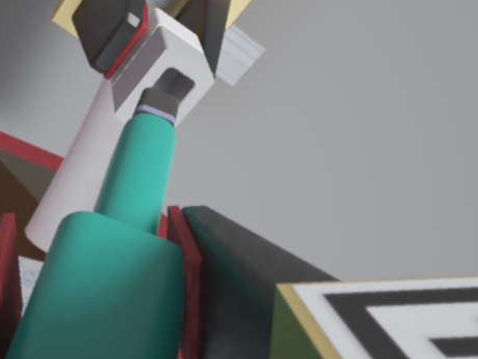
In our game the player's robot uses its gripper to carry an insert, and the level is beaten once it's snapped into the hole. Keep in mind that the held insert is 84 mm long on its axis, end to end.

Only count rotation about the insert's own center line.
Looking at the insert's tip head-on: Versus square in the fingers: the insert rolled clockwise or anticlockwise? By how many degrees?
20 degrees anticlockwise
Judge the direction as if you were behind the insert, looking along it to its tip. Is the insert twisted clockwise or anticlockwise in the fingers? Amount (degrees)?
20 degrees clockwise
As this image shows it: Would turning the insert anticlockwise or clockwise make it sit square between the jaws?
anticlockwise
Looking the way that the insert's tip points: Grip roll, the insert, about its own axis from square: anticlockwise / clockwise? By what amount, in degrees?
20 degrees clockwise
